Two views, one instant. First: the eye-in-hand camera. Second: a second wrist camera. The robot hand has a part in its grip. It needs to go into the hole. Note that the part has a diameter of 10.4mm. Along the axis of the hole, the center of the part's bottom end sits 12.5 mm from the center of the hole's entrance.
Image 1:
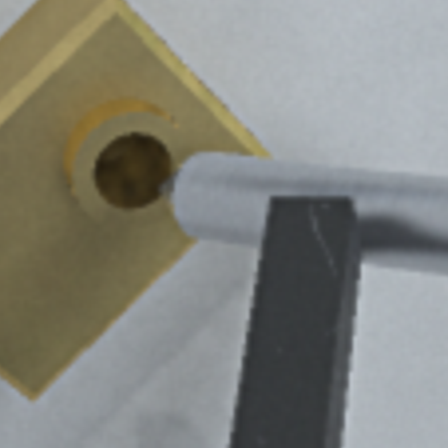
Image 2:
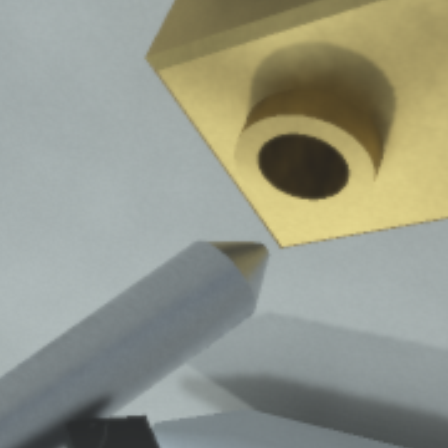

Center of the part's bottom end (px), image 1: (167, 189)
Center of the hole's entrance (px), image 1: (133, 171)
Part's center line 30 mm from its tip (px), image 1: (362, 216)
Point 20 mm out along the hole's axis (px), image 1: (177, 236)
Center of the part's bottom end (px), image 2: (262, 249)
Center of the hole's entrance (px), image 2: (302, 167)
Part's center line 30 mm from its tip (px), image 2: (60, 392)
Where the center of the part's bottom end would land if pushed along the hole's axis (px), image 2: (289, 179)
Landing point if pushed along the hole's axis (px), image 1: (140, 151)

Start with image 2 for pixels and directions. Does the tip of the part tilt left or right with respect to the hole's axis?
Right

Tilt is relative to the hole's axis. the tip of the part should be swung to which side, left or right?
left

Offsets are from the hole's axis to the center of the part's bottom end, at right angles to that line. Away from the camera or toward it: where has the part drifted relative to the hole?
Away from it

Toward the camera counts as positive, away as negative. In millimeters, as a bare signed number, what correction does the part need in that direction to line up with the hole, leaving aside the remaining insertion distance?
2.6

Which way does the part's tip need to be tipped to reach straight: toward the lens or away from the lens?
Away from the lens, by 13.1°.

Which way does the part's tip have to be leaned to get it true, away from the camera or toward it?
Away

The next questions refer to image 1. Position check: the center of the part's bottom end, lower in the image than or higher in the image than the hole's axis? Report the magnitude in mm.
Higher, 2.5 mm

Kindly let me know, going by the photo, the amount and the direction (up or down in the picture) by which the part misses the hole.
Up, 2.5 mm
